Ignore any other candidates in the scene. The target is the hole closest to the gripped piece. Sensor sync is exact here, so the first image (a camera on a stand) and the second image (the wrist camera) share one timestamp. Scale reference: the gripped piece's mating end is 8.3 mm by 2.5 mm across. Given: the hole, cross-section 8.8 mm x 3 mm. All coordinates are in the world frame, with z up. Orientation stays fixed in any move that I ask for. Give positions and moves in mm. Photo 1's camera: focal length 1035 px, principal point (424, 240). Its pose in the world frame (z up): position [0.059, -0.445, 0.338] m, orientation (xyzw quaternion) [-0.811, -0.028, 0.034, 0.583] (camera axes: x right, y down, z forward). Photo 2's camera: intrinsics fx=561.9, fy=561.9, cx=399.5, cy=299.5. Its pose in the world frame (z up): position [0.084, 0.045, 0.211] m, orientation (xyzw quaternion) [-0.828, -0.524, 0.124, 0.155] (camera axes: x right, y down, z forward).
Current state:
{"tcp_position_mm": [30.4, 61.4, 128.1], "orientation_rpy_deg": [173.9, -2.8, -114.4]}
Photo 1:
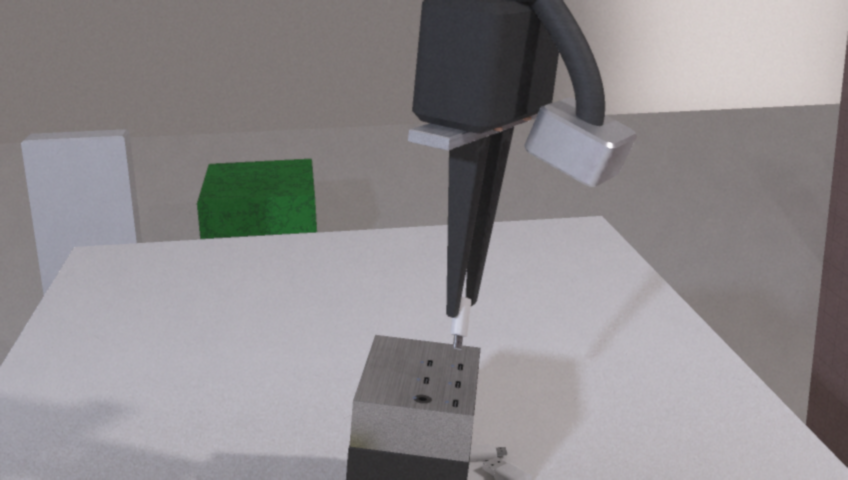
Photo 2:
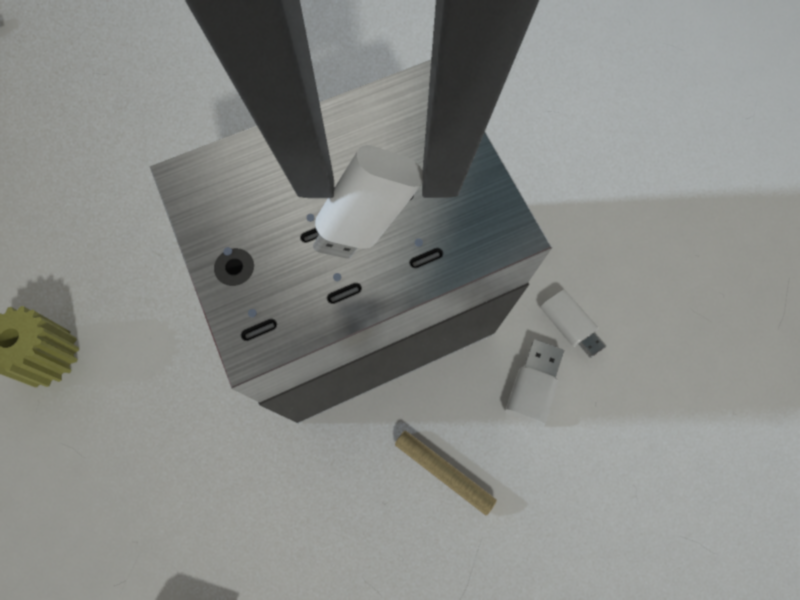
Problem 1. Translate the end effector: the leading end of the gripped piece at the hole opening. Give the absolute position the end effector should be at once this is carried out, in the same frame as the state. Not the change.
[30.6, 61.0, 107.6]
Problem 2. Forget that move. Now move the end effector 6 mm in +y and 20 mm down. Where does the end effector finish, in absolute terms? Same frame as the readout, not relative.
[30.4, 67.4, 108.1]
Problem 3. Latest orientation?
[173.9, -2.8, -114.4]
